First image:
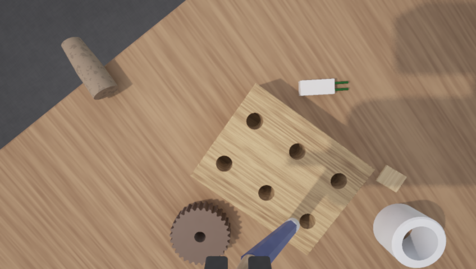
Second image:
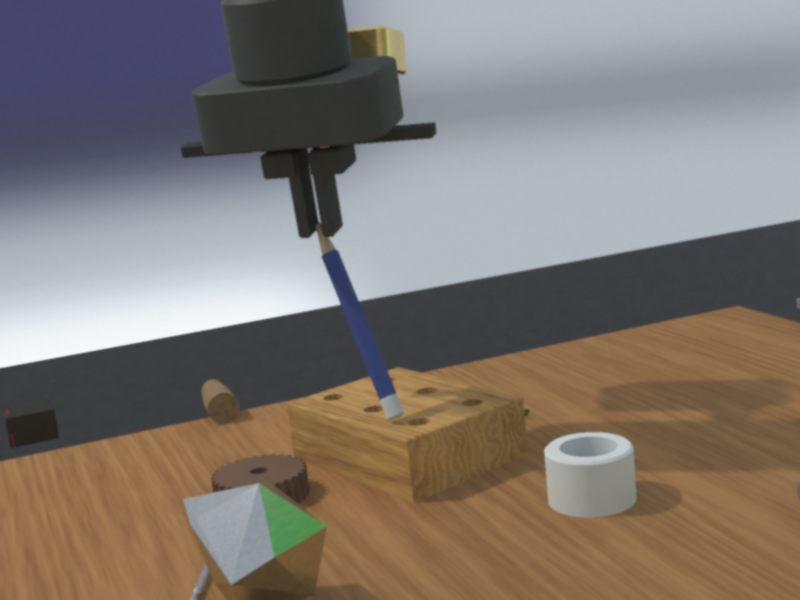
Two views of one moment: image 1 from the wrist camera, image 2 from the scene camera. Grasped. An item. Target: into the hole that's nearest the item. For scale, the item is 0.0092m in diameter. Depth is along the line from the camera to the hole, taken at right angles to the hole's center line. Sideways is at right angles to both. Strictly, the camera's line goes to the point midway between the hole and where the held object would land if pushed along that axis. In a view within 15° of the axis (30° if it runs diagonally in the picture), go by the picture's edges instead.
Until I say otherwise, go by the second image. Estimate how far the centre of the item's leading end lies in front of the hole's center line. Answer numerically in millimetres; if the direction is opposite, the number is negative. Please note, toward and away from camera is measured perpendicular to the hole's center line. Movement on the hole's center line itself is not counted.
-2.2
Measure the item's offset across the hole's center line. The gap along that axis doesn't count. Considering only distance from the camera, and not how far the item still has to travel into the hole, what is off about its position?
It is too far from the camera
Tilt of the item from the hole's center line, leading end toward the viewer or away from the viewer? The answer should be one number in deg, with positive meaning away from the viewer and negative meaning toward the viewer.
-23
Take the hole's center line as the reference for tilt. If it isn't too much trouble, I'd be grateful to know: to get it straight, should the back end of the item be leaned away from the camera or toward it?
Toward
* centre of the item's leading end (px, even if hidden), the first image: (293, 224)
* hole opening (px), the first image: (307, 221)
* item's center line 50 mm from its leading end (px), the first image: (276, 241)
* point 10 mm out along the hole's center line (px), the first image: (311, 228)
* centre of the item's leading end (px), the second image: (396, 417)
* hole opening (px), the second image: (418, 421)
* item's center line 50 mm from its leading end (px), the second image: (358, 323)
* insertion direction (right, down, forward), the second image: [0.10, 0.97, 0.22]
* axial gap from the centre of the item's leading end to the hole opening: 2.7 mm
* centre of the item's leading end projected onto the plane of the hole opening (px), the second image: (397, 422)
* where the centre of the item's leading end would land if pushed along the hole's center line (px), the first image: (292, 222)
